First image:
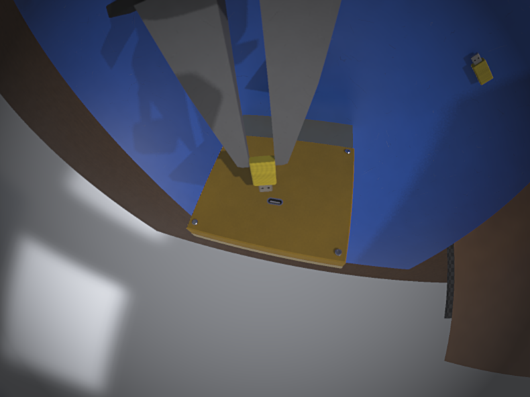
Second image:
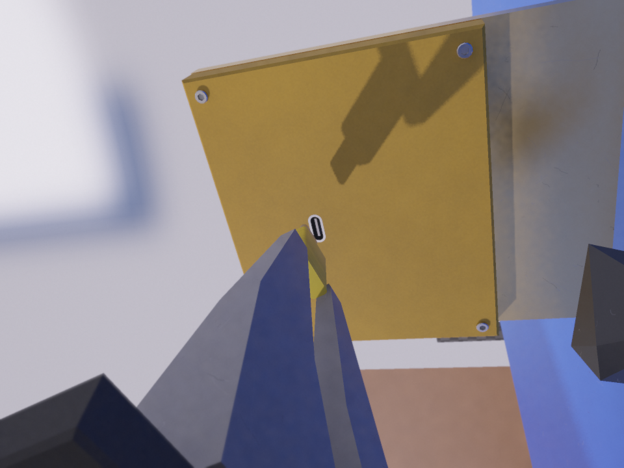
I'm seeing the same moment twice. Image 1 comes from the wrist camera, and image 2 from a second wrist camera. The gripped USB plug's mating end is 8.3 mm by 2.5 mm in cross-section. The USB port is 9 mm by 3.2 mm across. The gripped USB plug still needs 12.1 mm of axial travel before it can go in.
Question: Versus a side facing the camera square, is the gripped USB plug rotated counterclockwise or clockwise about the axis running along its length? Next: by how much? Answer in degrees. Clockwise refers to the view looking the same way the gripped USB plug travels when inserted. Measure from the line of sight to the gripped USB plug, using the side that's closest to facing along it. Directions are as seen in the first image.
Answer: 5.2° clockwise
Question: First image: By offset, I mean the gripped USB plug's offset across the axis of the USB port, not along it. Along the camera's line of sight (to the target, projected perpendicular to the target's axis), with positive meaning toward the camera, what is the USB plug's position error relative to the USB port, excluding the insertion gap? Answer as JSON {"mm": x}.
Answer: {"mm": -2}
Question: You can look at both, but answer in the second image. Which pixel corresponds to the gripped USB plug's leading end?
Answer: (308, 234)
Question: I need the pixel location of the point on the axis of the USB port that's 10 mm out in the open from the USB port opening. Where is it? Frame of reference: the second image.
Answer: (311, 243)
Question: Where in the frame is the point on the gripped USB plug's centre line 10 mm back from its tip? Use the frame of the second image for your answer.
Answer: (308, 250)
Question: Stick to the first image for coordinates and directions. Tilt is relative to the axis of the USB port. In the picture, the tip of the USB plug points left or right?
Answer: left
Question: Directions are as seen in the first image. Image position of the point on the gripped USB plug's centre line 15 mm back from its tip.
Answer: (263, 172)
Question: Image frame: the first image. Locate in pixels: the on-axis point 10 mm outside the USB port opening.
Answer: (273, 193)
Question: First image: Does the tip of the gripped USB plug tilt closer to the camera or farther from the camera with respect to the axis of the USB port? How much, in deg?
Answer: 9.7° closer
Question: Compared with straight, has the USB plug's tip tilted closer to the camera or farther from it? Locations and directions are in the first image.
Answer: Closer to the camera.
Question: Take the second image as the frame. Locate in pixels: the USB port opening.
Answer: (316, 228)
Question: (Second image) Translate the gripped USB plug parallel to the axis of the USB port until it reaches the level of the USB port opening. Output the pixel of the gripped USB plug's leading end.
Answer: (315, 216)
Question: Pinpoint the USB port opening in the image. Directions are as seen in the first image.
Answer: (274, 201)
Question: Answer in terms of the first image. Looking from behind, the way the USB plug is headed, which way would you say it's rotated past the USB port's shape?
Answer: Counterclockwise.
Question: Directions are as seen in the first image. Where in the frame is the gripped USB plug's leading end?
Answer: (265, 190)
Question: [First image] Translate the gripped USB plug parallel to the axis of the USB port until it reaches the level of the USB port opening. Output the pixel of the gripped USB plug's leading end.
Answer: (268, 199)
